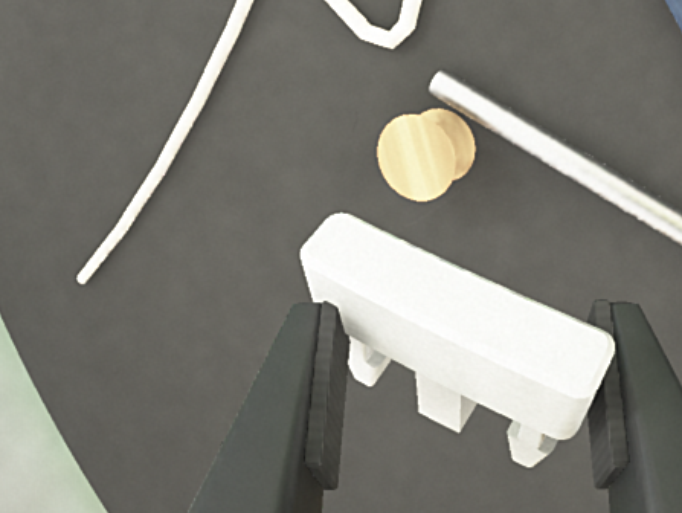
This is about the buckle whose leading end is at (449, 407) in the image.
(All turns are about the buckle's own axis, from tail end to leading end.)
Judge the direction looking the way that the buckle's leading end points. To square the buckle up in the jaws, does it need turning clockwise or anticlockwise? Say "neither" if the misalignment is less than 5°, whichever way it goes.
anticlockwise
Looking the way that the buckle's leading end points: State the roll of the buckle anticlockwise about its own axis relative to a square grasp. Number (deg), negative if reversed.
-29
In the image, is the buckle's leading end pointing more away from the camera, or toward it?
away
